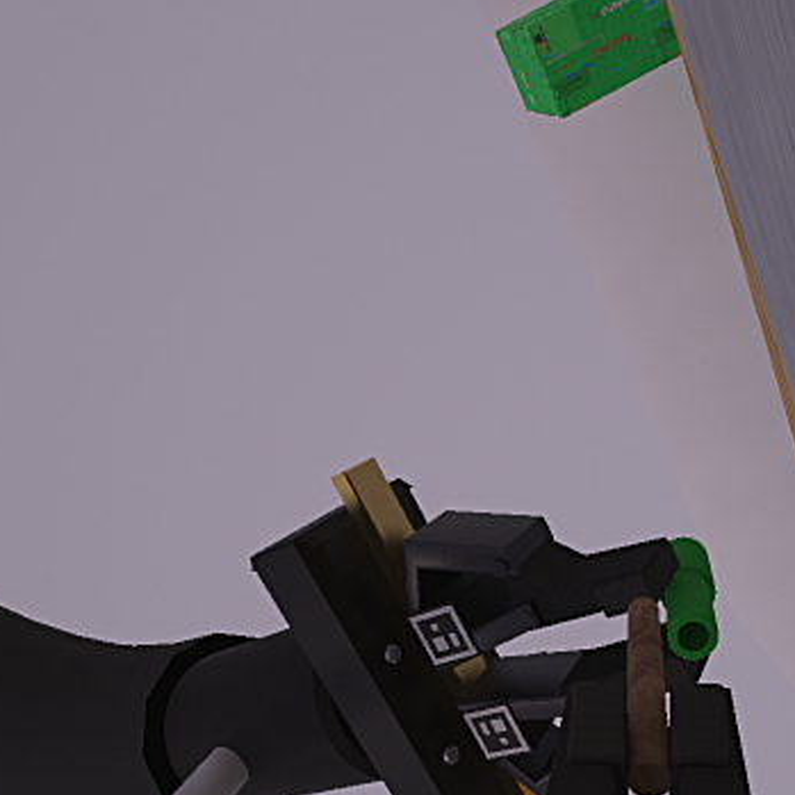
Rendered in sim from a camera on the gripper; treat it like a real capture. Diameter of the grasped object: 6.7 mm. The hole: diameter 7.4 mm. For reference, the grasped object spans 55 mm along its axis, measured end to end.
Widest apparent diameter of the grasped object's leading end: 31 px
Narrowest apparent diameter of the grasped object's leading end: 27 px
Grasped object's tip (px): (643, 611)
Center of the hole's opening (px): (693, 636)
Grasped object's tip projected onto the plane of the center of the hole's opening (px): (644, 596)
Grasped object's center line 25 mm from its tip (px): (645, 674)
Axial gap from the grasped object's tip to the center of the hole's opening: 9 mm

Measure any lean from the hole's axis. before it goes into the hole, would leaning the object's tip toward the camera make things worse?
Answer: yes

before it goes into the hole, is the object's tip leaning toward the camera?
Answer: yes
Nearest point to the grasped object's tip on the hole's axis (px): (695, 653)
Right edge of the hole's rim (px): (709, 636)
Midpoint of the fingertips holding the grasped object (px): (648, 723)
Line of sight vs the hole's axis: 24 deg

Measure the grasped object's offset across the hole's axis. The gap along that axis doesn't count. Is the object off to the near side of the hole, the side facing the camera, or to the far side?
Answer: near
